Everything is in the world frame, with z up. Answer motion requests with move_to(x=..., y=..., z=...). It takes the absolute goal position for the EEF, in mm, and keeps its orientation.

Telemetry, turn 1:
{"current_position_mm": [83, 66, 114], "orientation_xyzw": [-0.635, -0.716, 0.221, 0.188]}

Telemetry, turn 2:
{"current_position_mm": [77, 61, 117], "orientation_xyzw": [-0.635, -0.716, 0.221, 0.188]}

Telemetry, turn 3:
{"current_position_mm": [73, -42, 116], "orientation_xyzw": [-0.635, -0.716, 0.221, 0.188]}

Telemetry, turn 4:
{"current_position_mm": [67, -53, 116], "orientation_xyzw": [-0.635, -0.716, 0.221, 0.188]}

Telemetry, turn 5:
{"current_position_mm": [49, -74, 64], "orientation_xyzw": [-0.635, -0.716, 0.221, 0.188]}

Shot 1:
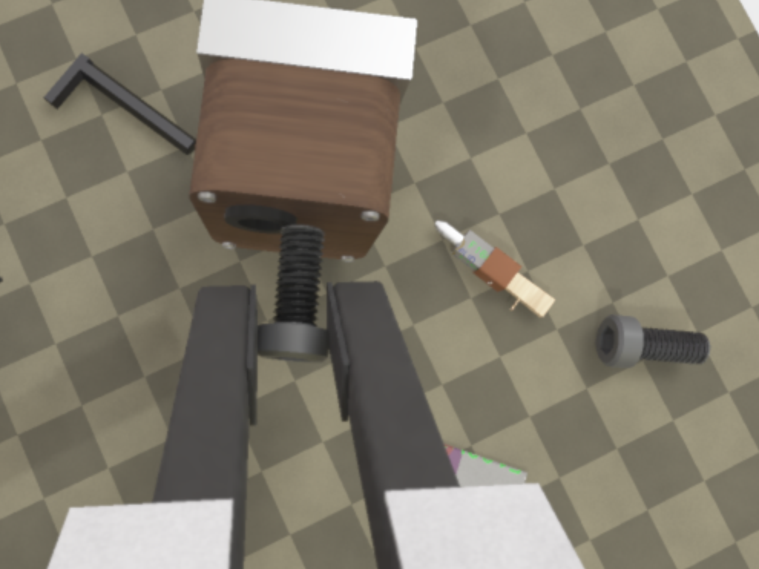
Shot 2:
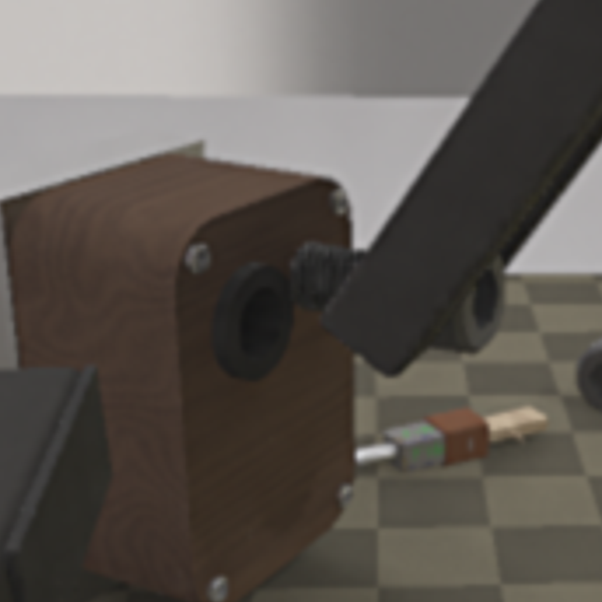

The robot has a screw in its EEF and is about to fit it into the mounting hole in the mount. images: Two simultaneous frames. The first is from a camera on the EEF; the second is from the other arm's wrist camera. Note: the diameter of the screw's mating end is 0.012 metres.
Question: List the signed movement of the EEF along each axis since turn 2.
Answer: [-28, -135, -53]
